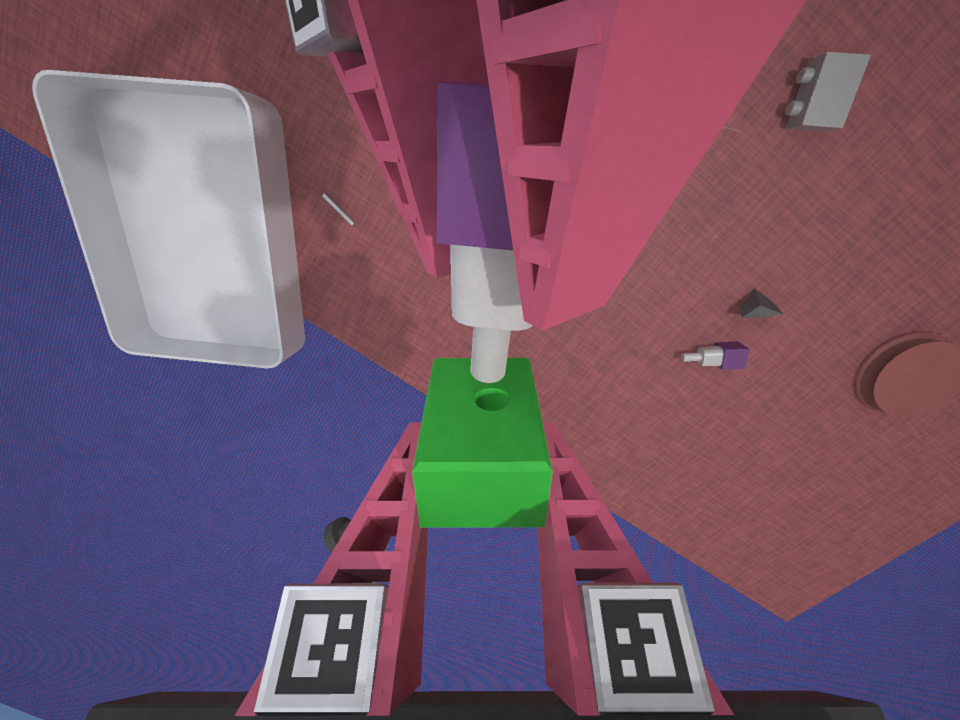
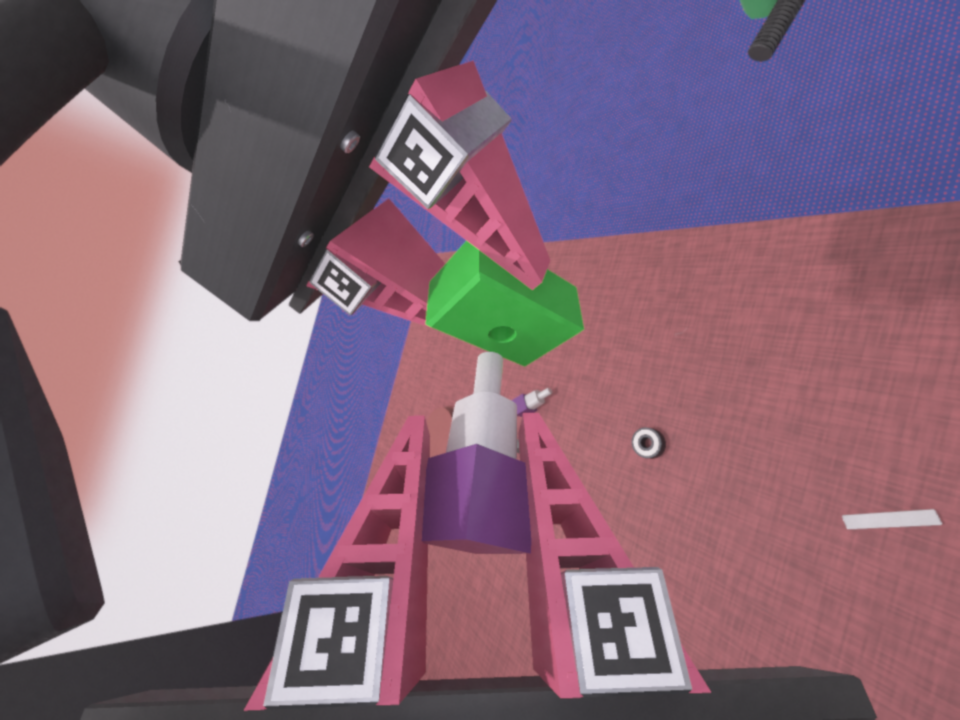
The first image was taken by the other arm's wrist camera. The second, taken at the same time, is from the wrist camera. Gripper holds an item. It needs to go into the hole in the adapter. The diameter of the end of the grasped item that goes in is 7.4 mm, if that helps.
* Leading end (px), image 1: (487, 372)
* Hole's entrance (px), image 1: (492, 399)
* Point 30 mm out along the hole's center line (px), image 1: (493, 281)
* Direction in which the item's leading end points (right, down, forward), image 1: [-0.07, 0.80, 0.60]
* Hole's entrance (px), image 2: (502, 334)
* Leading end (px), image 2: (490, 358)
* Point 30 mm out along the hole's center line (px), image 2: (505, 422)
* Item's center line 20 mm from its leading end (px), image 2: (484, 422)
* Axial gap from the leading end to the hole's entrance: 11.9 mm
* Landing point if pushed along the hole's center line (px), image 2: (490, 326)
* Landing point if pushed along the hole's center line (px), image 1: (487, 414)
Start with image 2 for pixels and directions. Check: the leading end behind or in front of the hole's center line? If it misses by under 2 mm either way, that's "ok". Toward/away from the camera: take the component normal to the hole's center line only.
In front
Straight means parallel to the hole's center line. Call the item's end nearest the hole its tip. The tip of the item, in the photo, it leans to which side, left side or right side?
right
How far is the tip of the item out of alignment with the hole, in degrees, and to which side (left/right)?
6 degrees, right
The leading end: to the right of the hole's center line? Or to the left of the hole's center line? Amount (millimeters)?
3.7 mm left
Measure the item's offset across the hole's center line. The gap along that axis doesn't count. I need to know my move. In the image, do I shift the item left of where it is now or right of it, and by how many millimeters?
Right of it, 3.7 mm
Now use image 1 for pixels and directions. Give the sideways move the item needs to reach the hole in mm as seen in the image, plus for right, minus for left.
+1.1 mm
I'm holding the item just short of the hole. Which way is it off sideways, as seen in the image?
Left.
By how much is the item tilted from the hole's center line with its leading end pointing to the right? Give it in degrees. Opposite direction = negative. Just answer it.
-4
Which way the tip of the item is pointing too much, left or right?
It points too much to the left.
